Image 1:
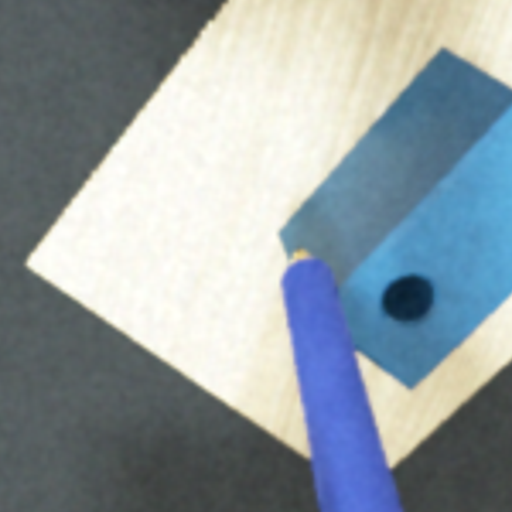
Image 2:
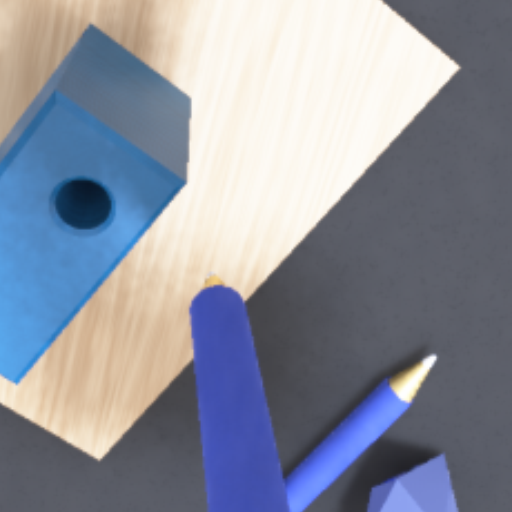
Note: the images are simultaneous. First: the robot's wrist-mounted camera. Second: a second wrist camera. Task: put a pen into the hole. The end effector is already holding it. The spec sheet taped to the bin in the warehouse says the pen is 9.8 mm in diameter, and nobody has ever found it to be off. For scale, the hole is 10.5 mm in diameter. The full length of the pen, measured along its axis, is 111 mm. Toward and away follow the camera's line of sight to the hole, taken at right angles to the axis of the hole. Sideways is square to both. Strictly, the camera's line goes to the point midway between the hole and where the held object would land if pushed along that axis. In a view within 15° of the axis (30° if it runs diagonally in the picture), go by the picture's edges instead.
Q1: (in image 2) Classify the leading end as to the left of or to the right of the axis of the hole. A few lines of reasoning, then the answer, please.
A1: Leading end at (211, 273), hole at (82, 207)
Gap along the axis ≈ 3.0 mm
Pushed straight in, it lands at (211, 265)
Its miss has a component of 135.9 px to the right
Scale that way ≈ 5.29 px/mm
Offset = 135.9 / 5.29 = 25.7 mm
So: right
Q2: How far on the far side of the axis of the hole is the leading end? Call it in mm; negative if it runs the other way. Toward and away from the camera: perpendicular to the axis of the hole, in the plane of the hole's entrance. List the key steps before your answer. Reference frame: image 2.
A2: Image 2: leading end at (211, 273), hole at (82, 207)
Image 1: leading end at (299, 250), hole at (409, 301)
Let g be the gap along the axis, d the offset away from image 2's camera, and s the offset to the right in image 2
s ≈ 25.7 mm
In image 2 it looks 5.2 mm out along the axis: 0.44 g + 0.88 d - 0.16 s = 5.2
In image 1 it looks -19.8 mm out along the axis: 0.49 g - 0.62 d - 0.61 s = -19.8
Solving: g = 3.0 mm, d = 9.1 mm
So: 9.1
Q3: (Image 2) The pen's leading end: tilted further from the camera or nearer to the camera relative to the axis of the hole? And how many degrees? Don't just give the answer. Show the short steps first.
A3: Leading end at (211, 273)
50 mm back along its center line: (237, 436)
If it were straight, that would be at (213, 453)
The difference has a component of 18.3 px nearer to the camera
At about 5.88 px/mm, that's 18.3 / 5.88 = 3.1 mm
Its rear end leans asin(3.1 / 50) = 4° that way, so its leading end points further from the camera
So: further, 4°
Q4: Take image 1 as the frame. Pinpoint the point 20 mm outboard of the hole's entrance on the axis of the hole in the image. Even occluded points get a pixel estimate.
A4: (438, 344)
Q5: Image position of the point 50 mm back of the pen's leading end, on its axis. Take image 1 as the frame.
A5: (331, 385)
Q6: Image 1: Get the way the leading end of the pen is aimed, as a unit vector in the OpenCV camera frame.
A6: [0.08, -0.52, 0.85]
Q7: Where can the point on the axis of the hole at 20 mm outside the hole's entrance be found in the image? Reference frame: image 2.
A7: (66, 258)
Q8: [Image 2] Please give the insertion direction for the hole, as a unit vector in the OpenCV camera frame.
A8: [-0.04, -0.39, 0.92]
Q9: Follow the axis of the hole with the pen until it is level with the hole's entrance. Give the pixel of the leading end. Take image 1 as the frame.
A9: (297, 244)
